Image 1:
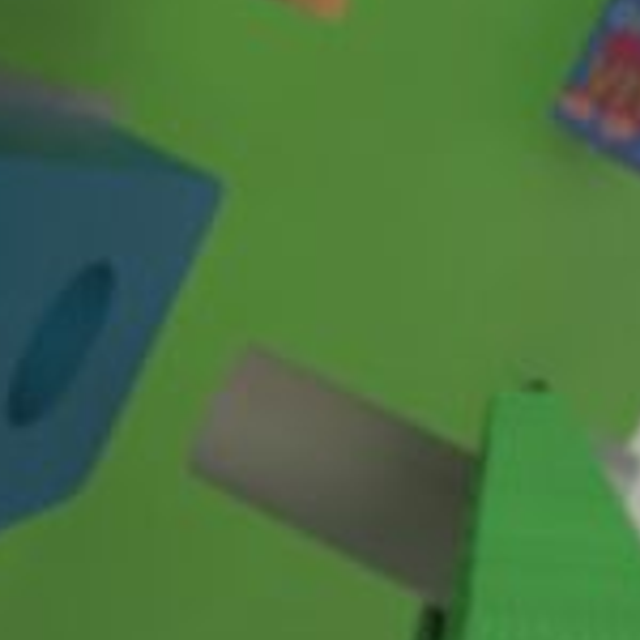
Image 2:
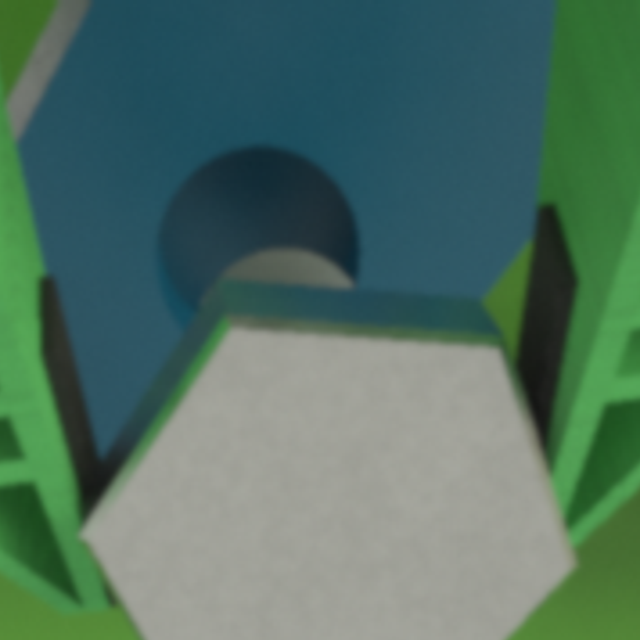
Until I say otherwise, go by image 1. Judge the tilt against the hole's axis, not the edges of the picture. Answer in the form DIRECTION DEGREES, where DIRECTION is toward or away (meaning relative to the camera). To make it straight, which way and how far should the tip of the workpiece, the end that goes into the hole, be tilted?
toward 2
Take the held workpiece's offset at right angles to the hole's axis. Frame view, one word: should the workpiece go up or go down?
down
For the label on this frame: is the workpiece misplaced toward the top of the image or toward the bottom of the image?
Top
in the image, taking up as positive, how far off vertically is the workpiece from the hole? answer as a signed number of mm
+2.0 mm
